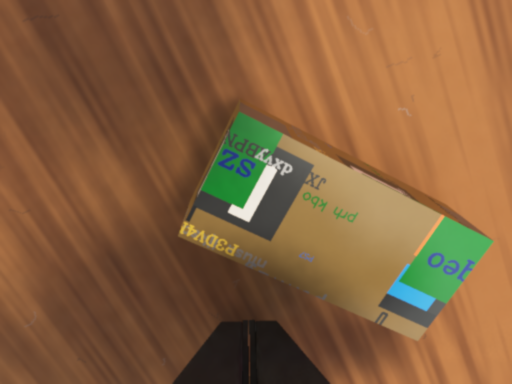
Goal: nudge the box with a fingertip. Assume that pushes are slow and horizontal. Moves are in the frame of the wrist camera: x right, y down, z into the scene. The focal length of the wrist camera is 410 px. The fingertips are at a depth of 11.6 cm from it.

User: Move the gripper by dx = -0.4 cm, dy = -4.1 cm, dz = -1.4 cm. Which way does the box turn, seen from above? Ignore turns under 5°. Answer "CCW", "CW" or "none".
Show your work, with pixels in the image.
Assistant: The push goes from [248, 334] to [231, 189].
In the image, it goes mostly up.
The center of mass is at [328, 218]. Projected to the push's height, it's at [323, 208].
The push's line passes left of the center of mass.
Pushing up, left of the center of mass, turns it clockwise.
Answer: CW
